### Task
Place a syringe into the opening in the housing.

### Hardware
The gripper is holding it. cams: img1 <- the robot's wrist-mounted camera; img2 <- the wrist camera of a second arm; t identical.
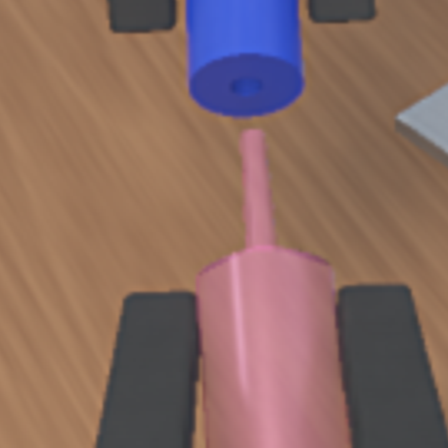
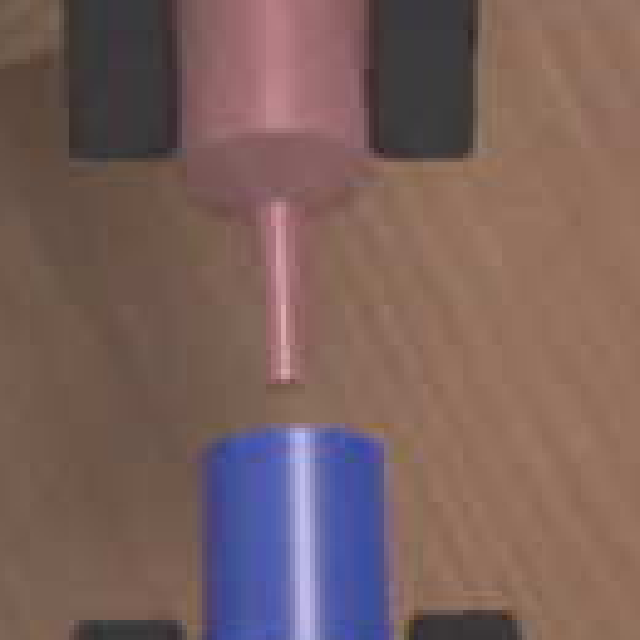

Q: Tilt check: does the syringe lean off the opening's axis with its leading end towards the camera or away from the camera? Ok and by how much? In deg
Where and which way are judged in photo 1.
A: Towards, 4 degrees
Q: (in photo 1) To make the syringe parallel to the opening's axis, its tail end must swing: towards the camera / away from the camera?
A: Towards
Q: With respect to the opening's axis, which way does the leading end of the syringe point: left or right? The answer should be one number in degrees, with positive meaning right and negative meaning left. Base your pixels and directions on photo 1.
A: -1
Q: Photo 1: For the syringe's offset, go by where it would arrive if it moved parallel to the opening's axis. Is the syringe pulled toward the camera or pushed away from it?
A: pushed
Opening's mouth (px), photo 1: [246, 86]
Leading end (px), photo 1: [252, 135]
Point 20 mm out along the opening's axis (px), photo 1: [254, 239]
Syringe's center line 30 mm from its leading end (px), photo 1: [273, 385]
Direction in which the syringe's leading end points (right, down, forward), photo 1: [-0.08, -0.90, 0.42]
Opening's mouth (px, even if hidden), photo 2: [291, 454]
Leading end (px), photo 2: [284, 387]
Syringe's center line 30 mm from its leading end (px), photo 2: [268, 39]
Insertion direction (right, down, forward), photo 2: [0.03, 0.96, -0.29]
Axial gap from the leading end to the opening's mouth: 5.7 mm
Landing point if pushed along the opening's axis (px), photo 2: [286, 460]
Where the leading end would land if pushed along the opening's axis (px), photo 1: [250, 93]
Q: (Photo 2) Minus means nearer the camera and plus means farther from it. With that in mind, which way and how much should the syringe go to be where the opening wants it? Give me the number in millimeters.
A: -1.5 mm
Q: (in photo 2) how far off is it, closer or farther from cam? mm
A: farther, 1.5 mm
